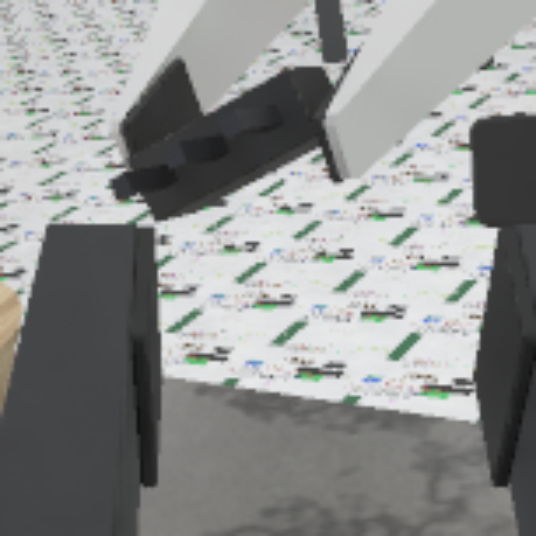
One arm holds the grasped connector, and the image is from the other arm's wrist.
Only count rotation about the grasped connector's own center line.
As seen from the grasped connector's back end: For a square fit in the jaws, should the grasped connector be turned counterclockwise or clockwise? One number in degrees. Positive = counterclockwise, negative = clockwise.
24
